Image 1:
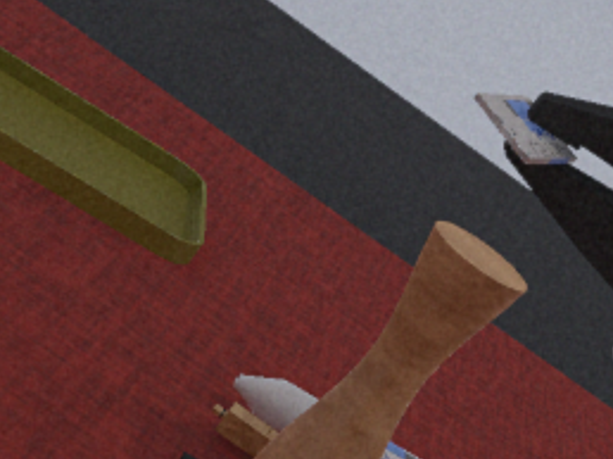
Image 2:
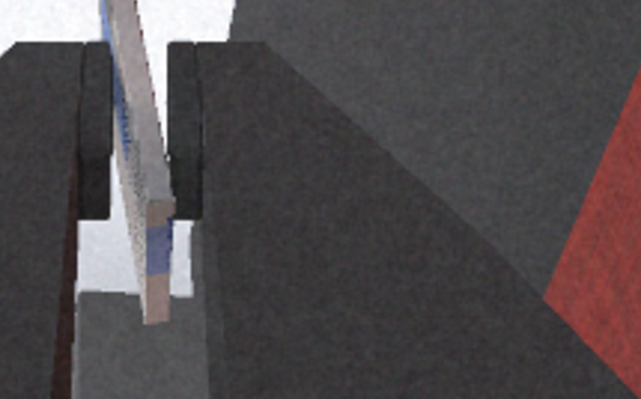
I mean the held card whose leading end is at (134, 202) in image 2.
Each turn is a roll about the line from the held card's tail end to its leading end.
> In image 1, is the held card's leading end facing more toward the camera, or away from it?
toward
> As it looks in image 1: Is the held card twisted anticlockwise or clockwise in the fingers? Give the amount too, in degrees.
10° clockwise
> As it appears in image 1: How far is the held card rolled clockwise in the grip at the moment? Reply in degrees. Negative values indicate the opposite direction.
10
